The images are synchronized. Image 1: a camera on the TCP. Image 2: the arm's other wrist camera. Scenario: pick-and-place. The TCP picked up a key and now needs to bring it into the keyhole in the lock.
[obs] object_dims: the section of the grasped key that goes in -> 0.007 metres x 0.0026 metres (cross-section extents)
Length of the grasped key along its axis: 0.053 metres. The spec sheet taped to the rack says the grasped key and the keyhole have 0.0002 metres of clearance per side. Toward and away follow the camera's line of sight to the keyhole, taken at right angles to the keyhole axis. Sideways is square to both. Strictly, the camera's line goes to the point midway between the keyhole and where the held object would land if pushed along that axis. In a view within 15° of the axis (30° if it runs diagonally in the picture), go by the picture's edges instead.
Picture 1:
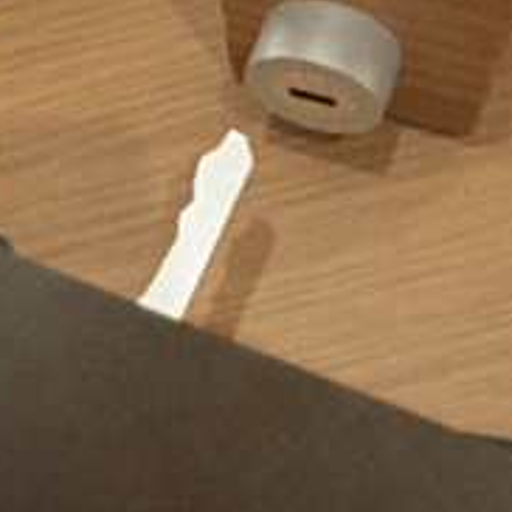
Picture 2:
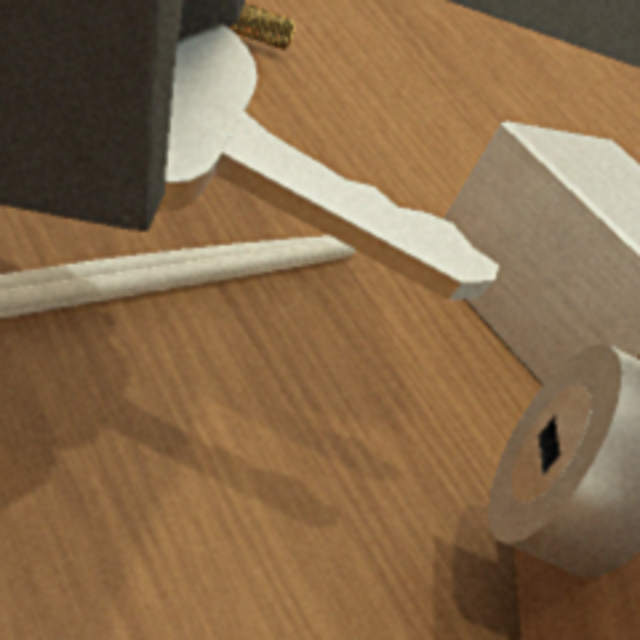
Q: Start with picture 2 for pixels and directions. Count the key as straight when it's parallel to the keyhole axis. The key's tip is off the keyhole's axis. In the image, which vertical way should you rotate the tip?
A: Up

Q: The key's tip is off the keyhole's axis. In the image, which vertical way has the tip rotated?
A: Down

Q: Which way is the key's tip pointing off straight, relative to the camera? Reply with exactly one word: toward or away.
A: toward

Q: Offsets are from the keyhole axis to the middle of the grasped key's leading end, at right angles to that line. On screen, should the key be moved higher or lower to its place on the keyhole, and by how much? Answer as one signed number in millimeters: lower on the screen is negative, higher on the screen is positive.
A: -11.4 mm

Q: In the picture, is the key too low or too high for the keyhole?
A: It's too high in the picture.
